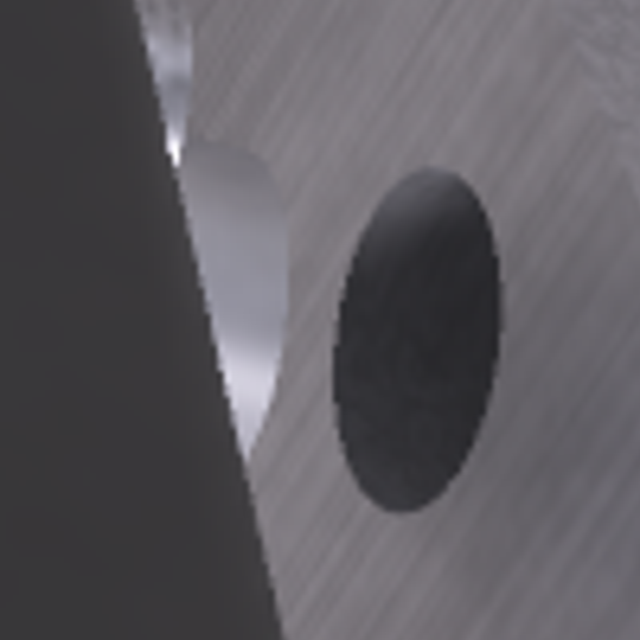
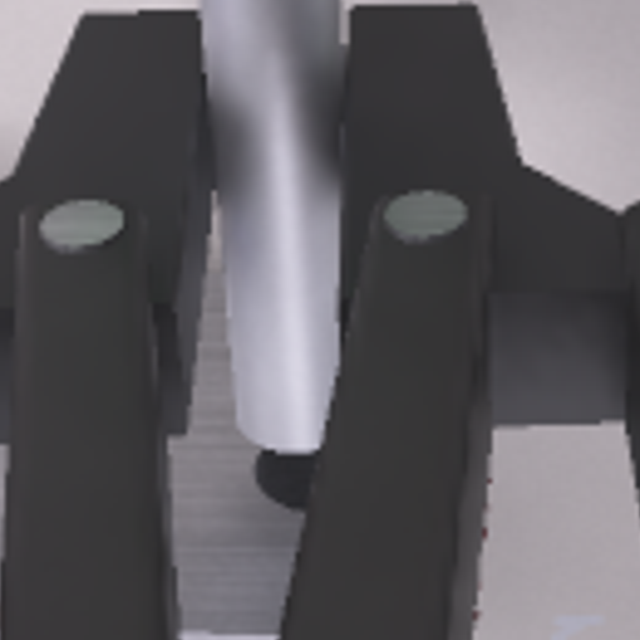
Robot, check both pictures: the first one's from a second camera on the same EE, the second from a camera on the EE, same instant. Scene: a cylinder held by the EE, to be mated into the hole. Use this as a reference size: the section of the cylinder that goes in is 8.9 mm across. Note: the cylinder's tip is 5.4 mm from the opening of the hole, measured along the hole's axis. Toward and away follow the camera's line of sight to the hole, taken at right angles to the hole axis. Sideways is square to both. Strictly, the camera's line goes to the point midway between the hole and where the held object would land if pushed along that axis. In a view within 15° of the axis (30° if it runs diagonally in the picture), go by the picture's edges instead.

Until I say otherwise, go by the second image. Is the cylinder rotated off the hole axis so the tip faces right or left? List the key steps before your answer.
Tip at (299, 413)
30 mm back along its center line: (273, 45)
If it were straight, that would be at (309, 57)
The difference has a component of 36.9 px left
At about 15.84 px/mm, that's 36.9 / 15.84 = 2.3 mm
Its back end leans asin(2.3 / 30) = 4° that way, so its tip points right
So: right

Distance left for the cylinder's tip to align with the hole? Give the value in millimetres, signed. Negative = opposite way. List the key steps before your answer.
Tip at (299, 413), hole at (317, 470)
Gap along the axis ≈ 5.4 mm
Pushed straight in, it lands at (298, 469)
Its miss has a component of 19.3 px left
Scale that way ≈ 13.9 px/mm
Offset = 19.3 / 13.9 = 1.4 mm
So: -1.4

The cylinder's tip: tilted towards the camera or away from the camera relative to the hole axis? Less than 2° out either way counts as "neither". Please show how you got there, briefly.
Tip at (299, 413)
30 mm back along its center line: (273, 45)
If it were straight, that would be at (309, 57)
The difference has a component of 11.9 px away from the camera
At about 8.34 px/mm, that's 11.9 / 8.34 = 1.4 mm
Its back end leans asin(1.4 / 30) = 3° that way, so its tip points towards the camera
So: towards
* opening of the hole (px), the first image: (414, 335)
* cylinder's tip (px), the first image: (223, 318)
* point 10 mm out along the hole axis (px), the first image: (101, 238)
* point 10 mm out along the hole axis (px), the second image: (321, 364)
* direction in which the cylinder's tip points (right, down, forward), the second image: [-0.01, 0.83, 0.56]
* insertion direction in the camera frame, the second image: [-0.09, 0.80, 0.59]
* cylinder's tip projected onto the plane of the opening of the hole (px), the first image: (392, 370)

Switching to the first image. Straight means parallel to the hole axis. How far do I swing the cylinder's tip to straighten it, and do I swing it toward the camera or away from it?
5°, away from the camera

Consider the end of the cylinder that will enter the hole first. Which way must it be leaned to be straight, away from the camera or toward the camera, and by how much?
Away from the camera, 5°
